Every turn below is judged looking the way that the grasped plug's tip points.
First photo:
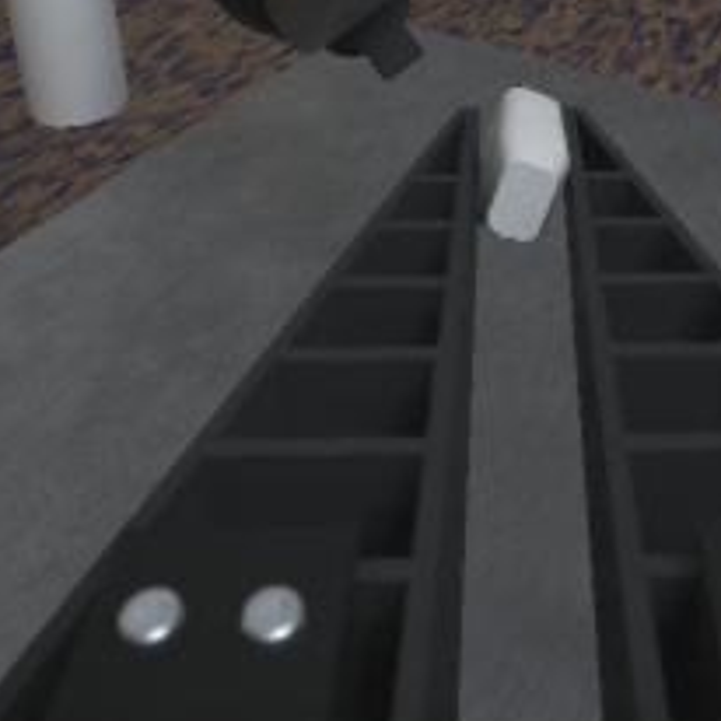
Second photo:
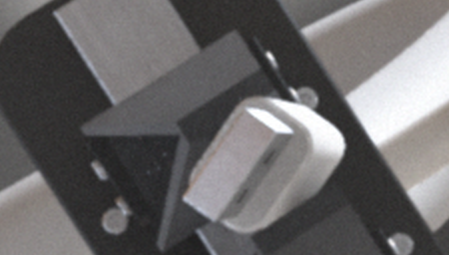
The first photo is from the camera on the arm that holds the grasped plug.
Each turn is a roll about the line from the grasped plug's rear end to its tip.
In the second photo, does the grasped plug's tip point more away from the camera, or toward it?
toward
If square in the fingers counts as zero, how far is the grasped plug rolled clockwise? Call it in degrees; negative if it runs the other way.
21
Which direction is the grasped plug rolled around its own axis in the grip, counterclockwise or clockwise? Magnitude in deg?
21 degrees clockwise
